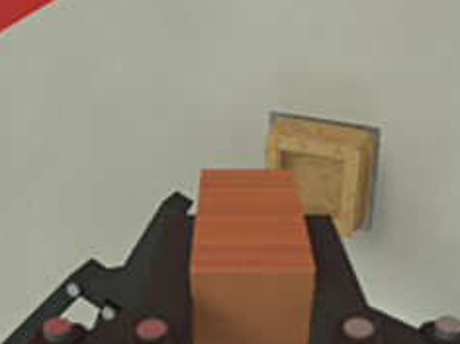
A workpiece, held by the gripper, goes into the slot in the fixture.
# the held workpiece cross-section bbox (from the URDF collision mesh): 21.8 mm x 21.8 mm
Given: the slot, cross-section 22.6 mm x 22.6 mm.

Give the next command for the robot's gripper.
Tilt the workpiece's rear end 23.1° left, pivoting on its tip. Shift the workpiece 1.2 mm left and 20.9 mm down in the image. Then push it straight in.
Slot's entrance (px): (309, 187)
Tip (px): (246, 209)
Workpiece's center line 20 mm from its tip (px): (248, 250)
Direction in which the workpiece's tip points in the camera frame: [0.00, -0.46, 0.89]
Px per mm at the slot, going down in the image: 2.6
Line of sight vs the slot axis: 28.9°
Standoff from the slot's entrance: 62.0 mm
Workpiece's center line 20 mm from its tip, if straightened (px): (212, 247)
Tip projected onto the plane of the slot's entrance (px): (315, 131)
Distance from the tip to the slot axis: 20.9 mm
